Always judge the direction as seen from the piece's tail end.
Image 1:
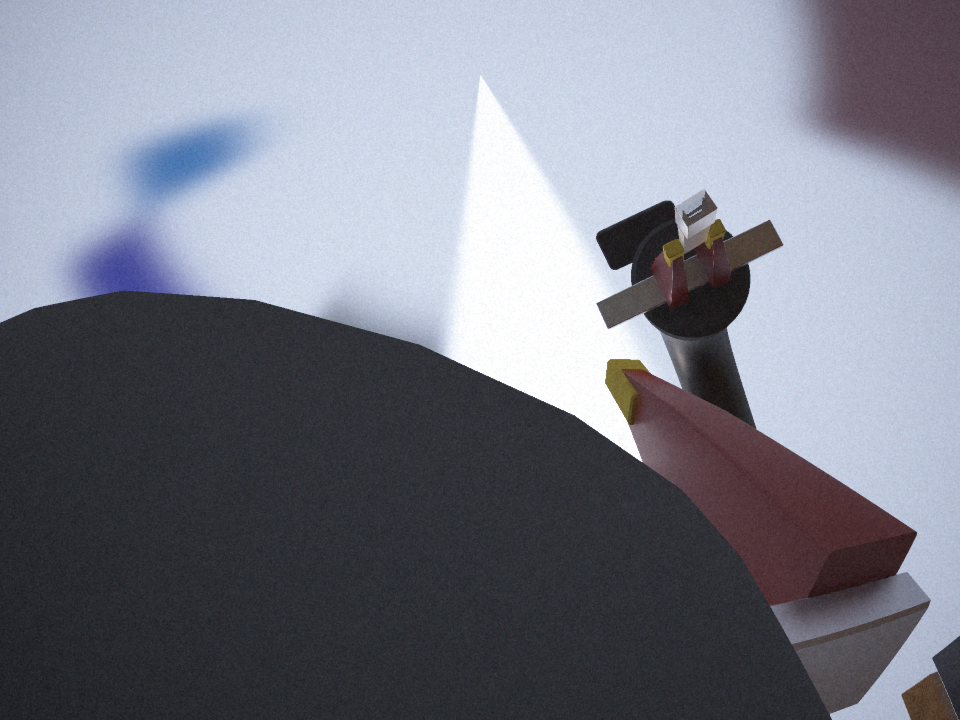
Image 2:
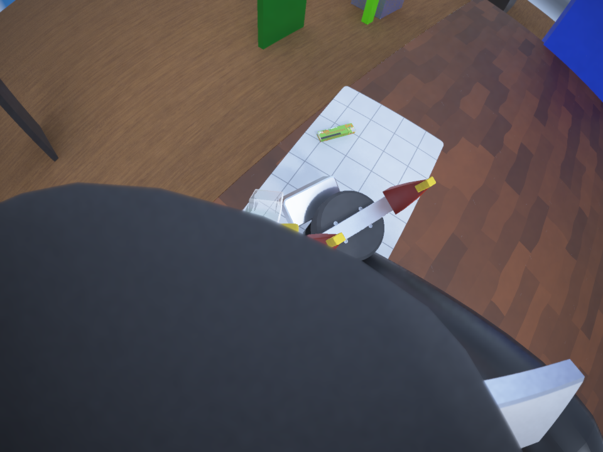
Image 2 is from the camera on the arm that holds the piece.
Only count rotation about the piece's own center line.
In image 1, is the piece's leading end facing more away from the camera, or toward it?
Toward
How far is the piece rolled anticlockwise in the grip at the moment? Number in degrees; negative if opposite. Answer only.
-6
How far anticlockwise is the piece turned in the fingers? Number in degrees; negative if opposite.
-6
